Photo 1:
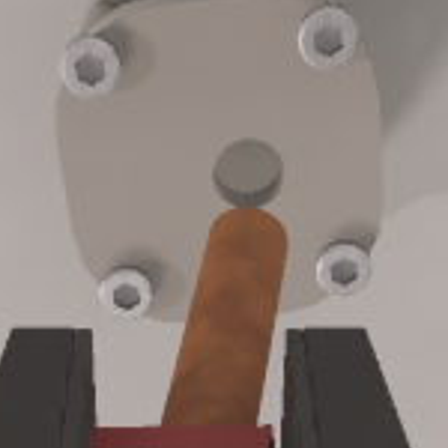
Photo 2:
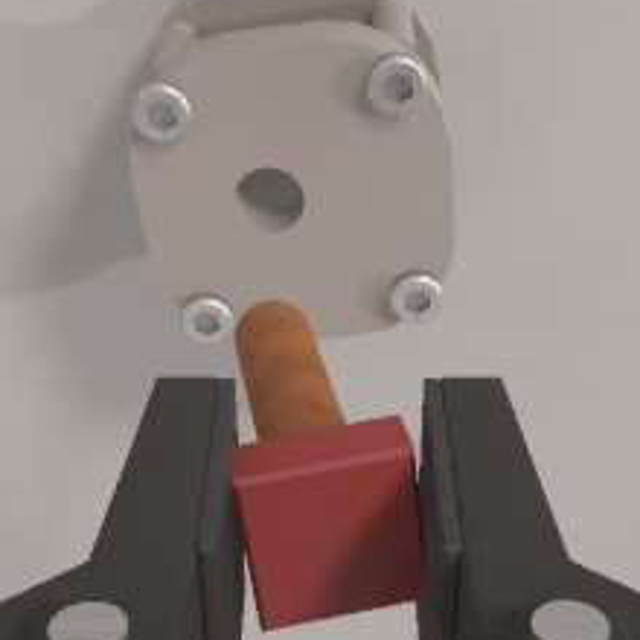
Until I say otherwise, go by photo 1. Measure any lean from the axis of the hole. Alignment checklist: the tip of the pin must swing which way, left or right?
left

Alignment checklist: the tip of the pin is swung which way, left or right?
right

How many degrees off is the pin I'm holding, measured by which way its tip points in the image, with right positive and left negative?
10°

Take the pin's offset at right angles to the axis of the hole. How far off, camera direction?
1.9 mm too close to the camera.

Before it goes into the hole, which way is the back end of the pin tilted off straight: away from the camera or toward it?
The back end is tilted 10° away from the camera.

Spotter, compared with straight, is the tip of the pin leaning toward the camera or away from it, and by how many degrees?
Toward the camera, 10°

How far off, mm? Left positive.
0.9 mm
